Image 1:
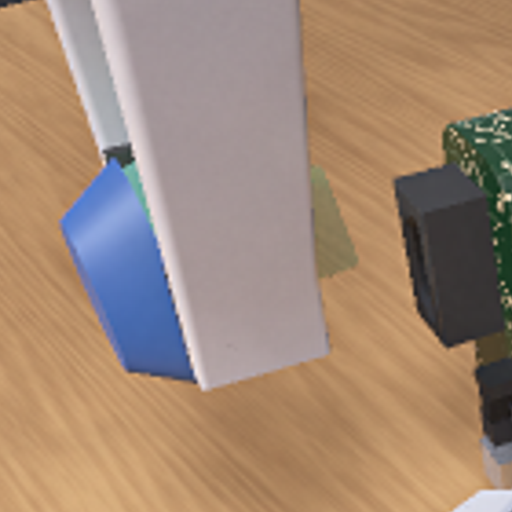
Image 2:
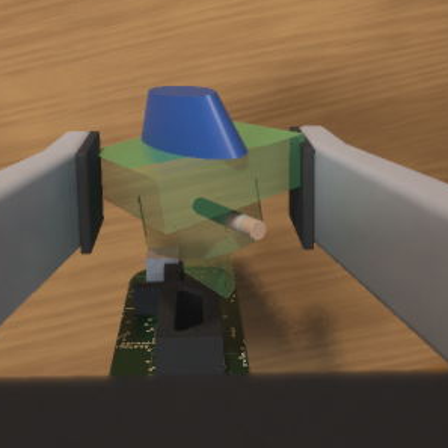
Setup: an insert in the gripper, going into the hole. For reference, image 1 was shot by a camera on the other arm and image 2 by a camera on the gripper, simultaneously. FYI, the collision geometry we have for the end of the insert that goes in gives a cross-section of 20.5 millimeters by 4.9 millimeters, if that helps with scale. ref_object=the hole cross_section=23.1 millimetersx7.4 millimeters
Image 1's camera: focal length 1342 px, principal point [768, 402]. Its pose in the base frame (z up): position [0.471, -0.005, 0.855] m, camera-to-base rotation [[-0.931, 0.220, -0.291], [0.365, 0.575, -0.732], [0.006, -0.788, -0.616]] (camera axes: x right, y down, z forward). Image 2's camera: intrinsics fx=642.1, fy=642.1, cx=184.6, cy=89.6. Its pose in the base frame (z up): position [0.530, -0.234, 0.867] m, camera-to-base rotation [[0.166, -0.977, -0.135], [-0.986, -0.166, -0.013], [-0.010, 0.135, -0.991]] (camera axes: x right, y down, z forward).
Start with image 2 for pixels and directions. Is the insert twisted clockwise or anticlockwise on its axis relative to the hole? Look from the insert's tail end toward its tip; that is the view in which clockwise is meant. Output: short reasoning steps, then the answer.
Across its tip, its midline runs from [204, 284] to [220, 278]
Matched to the hole, that would run from [202, 282] to [222, 279]
So it's rolled about 29° anticlockwise
Answer: Anticlockwise
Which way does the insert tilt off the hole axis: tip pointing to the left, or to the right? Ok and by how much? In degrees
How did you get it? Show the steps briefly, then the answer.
Tip at [212, 281]
30 mm back along its center line: [192, 161]
If it were straight, that would be at [210, 159]
The difference has a component of 17.9 px to the left
At about 4.29 px/mm, that's 17.9 / 4.29 = 4.2 mm
Its tail end leans asin(4.2 / 30) = 8° that way, so its tip points to the right
Answer: 8° right
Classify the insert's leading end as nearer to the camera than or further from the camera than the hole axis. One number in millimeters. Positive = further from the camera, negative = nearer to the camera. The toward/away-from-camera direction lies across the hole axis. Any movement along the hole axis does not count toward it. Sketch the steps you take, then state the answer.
Image 2: tip at [212, 281], hole at [188, 306]
Image 1: tip at [337, 216], hole at [418, 265]
Let g be the gap along the axis, d the offset away from image 2's camera, and s the offset to the right in image 2
s ≈ 6.0 mm
In image 2 it looks 5.6 mm out along the axis: 0.9 g + 0.44 d - 0.01 s = 5.6
In image 1 it looks -13.7 mm across the axis (down is positive): 0.84 d - 0.53 s = -13.7
Solving: g = 12.4 mm, d = -12.5 mm
Answer: -12.5
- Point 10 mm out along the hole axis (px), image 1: [370, 279]
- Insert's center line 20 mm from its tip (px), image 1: [239, 248]
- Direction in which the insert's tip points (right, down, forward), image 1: [0.76, -0.38, 0.52]
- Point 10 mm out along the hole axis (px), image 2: [188, 270]
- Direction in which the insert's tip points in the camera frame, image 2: [0.16, 0.98, 0.15]
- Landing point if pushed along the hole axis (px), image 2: [213, 330]
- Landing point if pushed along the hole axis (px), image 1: [398, 199]
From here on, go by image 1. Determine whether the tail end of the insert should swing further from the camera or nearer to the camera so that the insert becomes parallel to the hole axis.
Further
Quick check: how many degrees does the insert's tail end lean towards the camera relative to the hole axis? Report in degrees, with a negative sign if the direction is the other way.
+7
